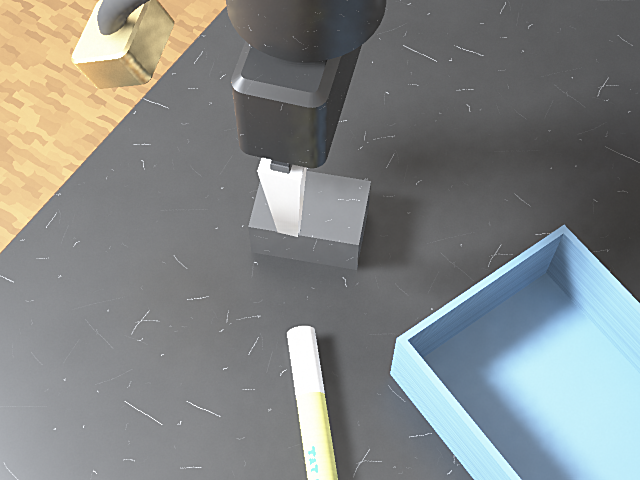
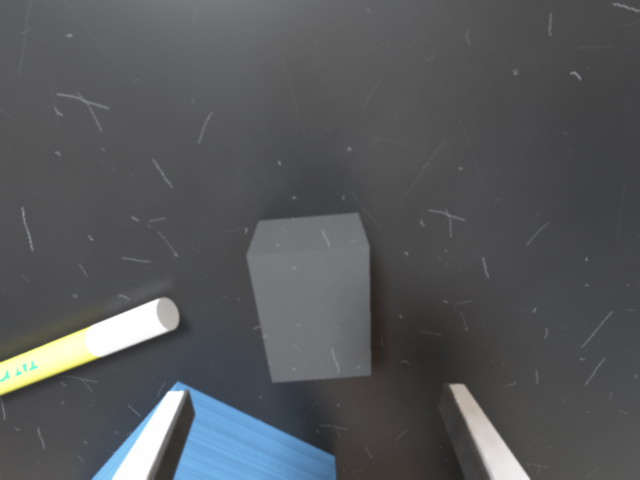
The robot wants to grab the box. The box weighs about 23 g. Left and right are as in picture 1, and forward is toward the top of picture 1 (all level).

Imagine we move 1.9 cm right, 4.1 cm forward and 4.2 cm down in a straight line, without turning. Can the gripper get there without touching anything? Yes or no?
No
